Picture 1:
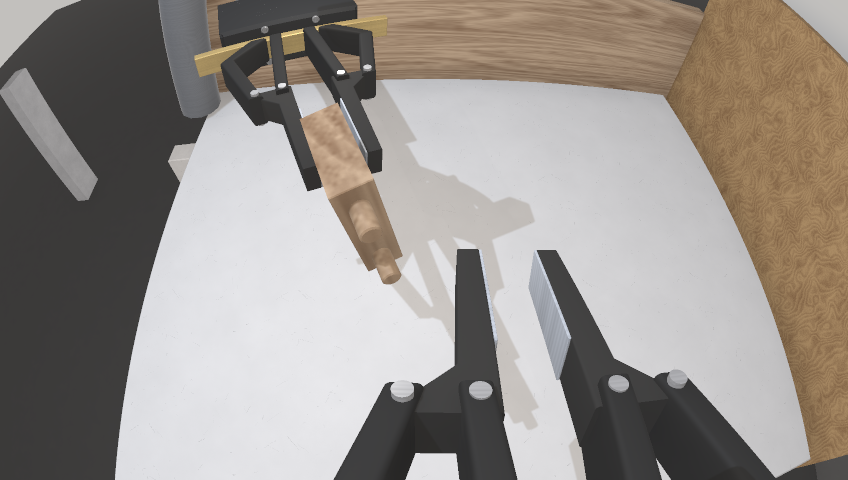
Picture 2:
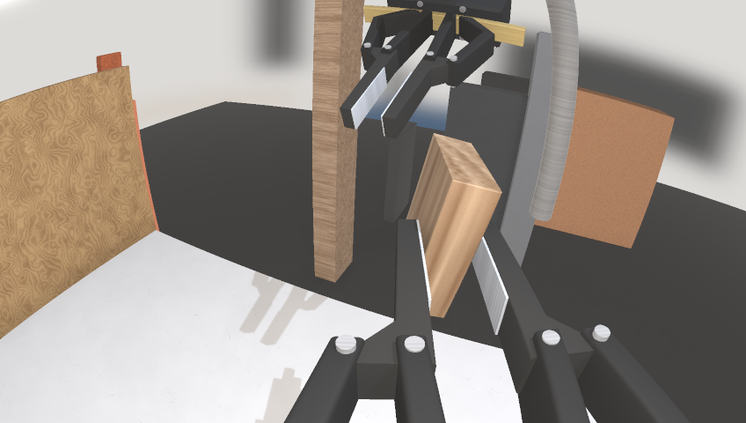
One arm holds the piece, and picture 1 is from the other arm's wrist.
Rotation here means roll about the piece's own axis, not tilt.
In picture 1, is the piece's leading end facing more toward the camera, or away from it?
toward

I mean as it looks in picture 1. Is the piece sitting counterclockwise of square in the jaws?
yes
